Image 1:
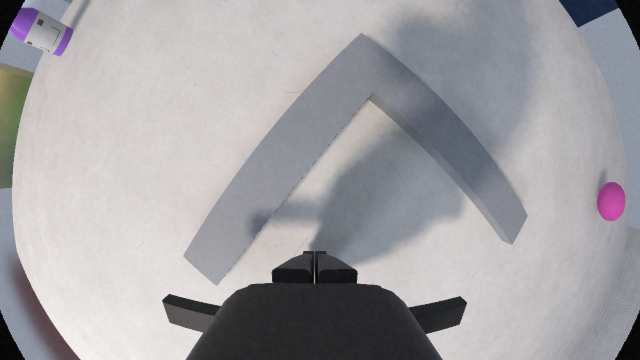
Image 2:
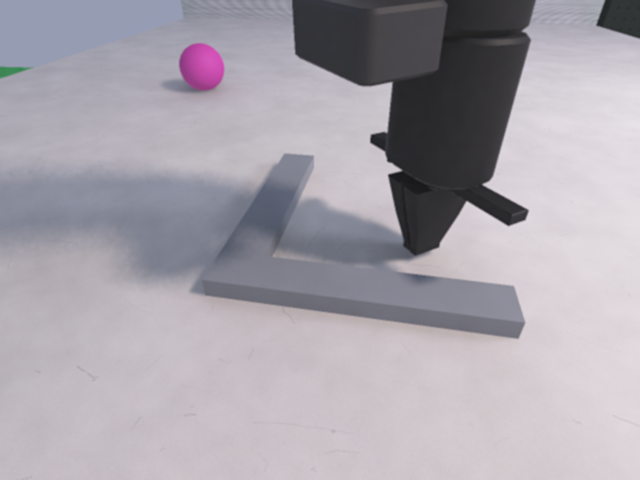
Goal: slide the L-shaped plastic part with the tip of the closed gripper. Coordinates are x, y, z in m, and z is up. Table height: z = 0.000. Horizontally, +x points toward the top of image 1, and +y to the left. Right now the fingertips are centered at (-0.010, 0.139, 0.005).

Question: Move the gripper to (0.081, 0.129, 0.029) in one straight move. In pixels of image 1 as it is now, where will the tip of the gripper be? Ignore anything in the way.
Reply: (338, 66)

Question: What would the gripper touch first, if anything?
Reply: Nothing

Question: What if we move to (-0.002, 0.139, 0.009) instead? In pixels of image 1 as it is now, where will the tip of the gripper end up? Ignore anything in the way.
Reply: (314, 255)

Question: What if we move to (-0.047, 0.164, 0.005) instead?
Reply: (272, 318)

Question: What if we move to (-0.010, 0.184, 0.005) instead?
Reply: (232, 262)
